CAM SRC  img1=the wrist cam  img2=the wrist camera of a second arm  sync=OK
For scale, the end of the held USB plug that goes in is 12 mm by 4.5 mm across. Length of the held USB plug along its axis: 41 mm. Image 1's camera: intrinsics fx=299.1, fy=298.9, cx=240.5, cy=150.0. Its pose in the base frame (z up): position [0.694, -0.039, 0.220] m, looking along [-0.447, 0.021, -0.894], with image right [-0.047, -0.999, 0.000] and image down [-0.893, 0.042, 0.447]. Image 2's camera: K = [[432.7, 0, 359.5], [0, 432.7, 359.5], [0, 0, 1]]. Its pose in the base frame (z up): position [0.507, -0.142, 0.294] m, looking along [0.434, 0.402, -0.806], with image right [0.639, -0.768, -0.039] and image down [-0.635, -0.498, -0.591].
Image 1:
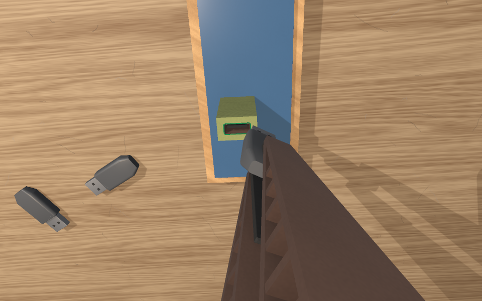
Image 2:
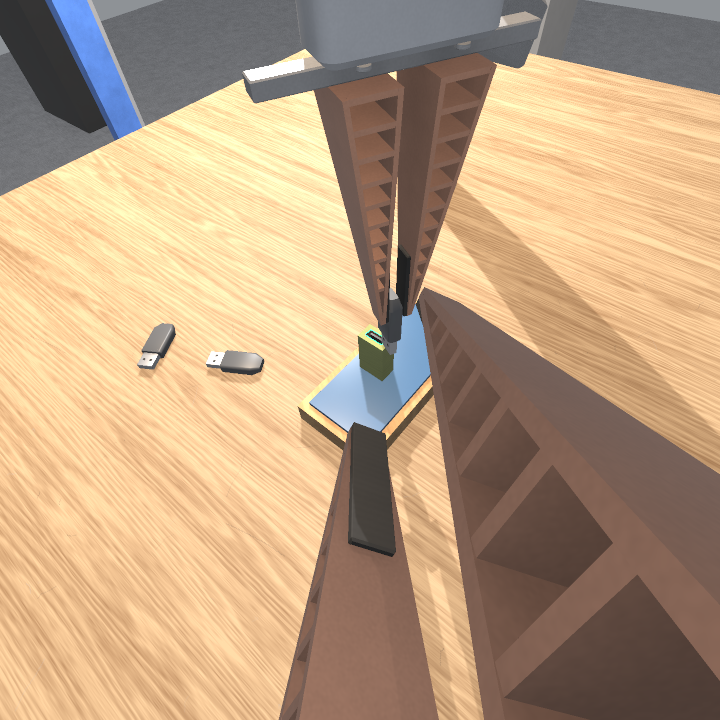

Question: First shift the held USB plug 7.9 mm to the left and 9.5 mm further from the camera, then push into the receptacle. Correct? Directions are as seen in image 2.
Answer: Not yet. Tilt the held USB plug's rear end 6° nearer to the camera, pivoting on its tip. Roll it 27° anticlockwise, as seen from its rear end. Then make that move, and guide it straight in.

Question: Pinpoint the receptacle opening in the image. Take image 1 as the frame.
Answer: [237, 128]

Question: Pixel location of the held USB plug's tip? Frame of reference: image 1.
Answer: [262, 134]

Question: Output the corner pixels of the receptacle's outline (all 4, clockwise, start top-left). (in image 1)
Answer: [223, 124], [249, 123], [250, 132], [224, 134]

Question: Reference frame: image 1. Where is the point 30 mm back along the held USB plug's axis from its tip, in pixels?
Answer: [262, 158]

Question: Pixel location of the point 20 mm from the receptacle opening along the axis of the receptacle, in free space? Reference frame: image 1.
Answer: [236, 146]

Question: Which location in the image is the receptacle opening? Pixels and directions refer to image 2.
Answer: [376, 337]

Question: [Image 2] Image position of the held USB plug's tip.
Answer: [388, 347]

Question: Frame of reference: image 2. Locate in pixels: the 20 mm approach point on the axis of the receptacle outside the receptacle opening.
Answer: [375, 315]

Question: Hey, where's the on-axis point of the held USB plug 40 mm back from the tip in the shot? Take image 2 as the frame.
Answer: [390, 295]

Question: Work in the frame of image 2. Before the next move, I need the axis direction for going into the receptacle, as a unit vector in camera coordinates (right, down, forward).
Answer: [0.04, 0.59, 0.81]

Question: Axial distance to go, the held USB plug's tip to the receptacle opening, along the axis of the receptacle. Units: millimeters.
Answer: 1.7 mm

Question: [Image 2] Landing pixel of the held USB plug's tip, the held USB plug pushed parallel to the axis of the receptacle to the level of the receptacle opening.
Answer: [388, 349]

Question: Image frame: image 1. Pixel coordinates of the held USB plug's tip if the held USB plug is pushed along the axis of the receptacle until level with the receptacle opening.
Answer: [262, 132]
